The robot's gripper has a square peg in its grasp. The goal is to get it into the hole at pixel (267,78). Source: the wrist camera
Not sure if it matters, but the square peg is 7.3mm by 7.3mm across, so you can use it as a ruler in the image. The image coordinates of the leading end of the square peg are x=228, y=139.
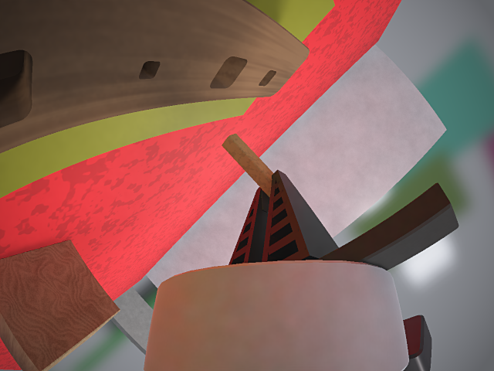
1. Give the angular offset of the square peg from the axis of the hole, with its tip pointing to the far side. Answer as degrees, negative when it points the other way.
0
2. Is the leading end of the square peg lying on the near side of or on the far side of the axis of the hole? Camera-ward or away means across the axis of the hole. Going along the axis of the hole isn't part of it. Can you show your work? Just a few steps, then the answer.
Tip at x=228, y=139, hole at x=267, y=78
Gap along the axis ≈ 2.4 mm
Pushed straight in, it lands at x=225, y=136
Its miss has a component of 11.2 px to the far side
Scale that way ≈ 0.72 px/mm
Offset = 11.2 / 0.72 = 15.6 mm
Answer: Far side
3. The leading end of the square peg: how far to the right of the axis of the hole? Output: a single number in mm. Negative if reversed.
-31.9
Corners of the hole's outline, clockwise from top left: x=269, y=69, x=277, y=71, x=265, y=86, x=257, y=85
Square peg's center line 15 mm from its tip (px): x=249, y=161
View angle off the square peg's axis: 74 degrees
